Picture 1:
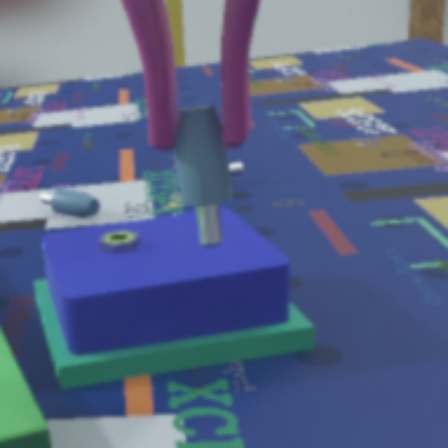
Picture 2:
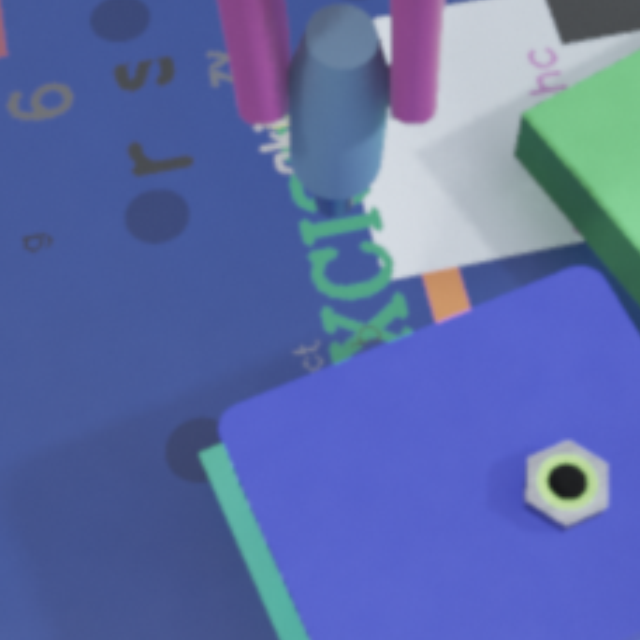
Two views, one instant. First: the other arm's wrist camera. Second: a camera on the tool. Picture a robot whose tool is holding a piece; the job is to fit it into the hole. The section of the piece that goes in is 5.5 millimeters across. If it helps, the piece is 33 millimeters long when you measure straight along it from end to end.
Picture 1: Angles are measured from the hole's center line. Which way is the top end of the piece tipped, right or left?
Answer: It's tipped left.
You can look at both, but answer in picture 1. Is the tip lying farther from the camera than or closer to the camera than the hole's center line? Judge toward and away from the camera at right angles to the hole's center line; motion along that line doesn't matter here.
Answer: closer
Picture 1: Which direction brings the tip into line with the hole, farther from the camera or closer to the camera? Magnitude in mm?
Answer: 42.5 mm farther
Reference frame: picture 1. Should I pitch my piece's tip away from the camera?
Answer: Yes.
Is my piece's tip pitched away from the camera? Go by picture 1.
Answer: No.
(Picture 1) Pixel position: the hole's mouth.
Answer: (118, 237)
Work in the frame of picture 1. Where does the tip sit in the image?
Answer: (211, 245)
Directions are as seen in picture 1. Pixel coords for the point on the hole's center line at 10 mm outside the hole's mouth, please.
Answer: (116, 206)
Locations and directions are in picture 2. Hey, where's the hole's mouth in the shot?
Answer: (567, 481)
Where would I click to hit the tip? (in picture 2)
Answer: (333, 202)
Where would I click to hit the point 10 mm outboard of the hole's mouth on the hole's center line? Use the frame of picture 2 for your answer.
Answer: (581, 452)
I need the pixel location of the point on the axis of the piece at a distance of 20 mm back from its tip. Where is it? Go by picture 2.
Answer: (338, 113)
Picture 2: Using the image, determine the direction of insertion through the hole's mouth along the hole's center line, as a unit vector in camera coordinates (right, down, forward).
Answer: [0.00, 0.32, 0.95]
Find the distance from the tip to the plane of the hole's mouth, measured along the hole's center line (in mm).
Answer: 11.9
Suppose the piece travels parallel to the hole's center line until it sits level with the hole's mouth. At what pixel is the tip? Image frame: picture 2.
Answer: (337, 254)
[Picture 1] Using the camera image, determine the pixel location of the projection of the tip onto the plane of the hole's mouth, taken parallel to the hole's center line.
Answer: (213, 289)
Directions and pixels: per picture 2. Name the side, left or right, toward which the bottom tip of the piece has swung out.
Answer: left
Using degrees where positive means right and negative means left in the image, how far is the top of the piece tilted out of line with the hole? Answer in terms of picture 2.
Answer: 6°
